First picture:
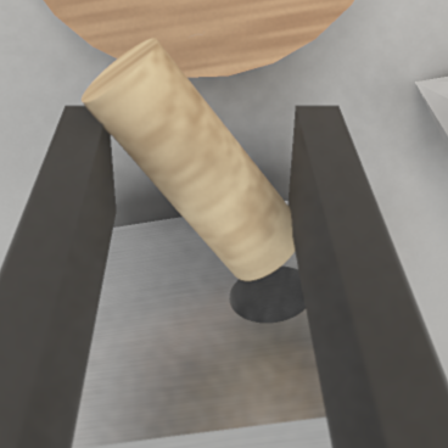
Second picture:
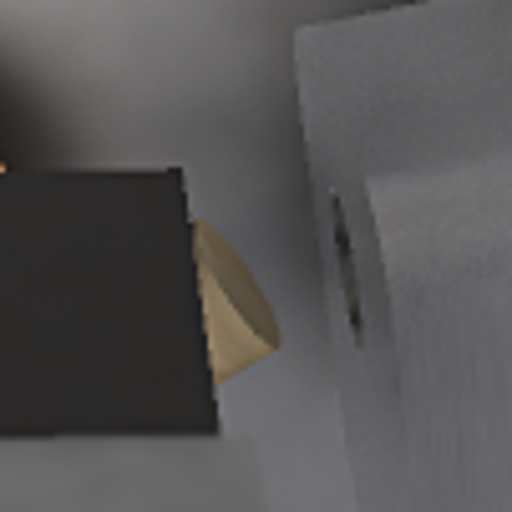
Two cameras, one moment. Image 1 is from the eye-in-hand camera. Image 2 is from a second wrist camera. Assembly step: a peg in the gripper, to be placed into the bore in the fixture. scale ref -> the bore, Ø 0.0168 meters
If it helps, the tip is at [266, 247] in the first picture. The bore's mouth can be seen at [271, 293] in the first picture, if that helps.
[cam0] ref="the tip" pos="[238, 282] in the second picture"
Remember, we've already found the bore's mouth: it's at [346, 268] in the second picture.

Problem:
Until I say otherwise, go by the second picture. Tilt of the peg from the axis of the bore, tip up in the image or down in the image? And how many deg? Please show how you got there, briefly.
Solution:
Tip at [238, 282]
10 mm back along its center line: [160, 332]
If it were straight, that would be at [144, 299]
The difference has a component of 35.3 px down in the image
At about 9.42 px/mm, that's 35.3 / 9.42 = 3.7 mm
Its tail end leans asin(3.7 / 10) = 22° that way, so its tip points up in the image
So: up, 22°
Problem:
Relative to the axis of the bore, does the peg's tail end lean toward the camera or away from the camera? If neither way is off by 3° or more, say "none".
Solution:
away
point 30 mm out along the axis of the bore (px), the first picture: [248, 161]
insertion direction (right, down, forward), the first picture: [0.18, 0.85, 0.49]
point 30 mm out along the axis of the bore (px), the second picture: [63, 319]
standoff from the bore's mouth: 11.2 mm
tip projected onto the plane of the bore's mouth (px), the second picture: [346, 263]
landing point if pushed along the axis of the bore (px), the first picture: [274, 292]
